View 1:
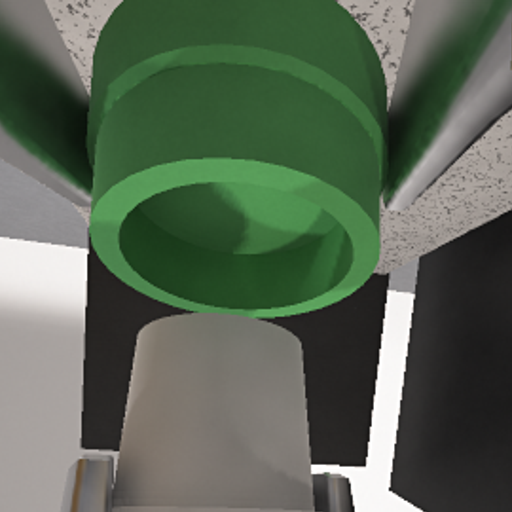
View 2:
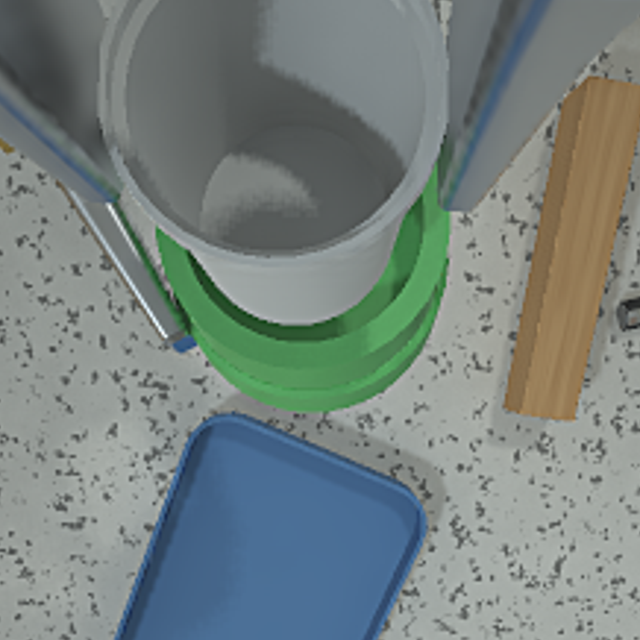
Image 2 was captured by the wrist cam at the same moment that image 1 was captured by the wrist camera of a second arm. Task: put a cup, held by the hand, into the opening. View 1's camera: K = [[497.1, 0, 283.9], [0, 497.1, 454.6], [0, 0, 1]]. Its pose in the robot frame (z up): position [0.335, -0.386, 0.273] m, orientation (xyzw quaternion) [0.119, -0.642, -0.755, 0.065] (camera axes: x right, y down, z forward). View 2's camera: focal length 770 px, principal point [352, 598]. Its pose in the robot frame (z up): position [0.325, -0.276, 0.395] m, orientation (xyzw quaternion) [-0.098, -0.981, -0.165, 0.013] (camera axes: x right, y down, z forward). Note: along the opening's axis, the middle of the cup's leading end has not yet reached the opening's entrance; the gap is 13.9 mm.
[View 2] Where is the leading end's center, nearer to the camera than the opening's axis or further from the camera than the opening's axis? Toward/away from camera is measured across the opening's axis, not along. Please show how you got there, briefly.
View 2: leading end at [295, 224], opening at [303, 220]
View 1: leading end at [221, 347], opening at [238, 260]
Let g be the gap along the axis, d the offset away from view 2's camera, and s the offset to the right in view 2
s ≈ -1.3 mm
In view 2 it looks -0.4 mm out along the axis: 0.42 g + 0.91 d + 0.01 s = -0.4
In view 1 it looks 15.3 mm out along the axis: 0.87 g - 0.48 d + 0.1 s = 15.3
Solving: g = 13.9 mm, d = -6.9 mm
Final answer: Nearer
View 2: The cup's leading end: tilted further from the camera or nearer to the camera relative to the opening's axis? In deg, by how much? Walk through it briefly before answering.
Leading end at [295, 224]
30 mm back along its center line: [275, 101]
If it were straight, that would be at [275, 101]
The difference has a component of 0.0 px further from the camera
At about 9.18 px/mm, that's 0.0 / 9.18 = 0.0 mm
Its back end leans asin(0.0 / 30) = 0° that way
Final answer: 0°
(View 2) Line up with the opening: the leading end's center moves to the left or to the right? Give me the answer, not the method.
Right
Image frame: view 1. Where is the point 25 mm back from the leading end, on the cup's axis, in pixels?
[216, 481]
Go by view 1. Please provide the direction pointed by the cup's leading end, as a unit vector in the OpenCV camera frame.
[0.02, -0.99, 0.14]
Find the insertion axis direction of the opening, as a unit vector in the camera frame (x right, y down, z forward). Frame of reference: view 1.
[0.02, -0.99, 0.14]
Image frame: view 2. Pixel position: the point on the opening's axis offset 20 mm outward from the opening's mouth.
[293, 155]
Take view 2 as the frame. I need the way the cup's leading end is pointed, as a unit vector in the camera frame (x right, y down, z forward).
[0.00, -0.03, 1.00]
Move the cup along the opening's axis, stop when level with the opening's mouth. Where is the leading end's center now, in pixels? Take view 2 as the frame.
[301, 261]
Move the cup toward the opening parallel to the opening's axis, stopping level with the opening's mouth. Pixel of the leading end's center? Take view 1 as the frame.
[223, 276]
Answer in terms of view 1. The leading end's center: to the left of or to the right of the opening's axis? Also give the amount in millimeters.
Left, 2.6 mm
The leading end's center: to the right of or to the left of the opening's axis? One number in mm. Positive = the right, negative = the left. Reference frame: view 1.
-2.6
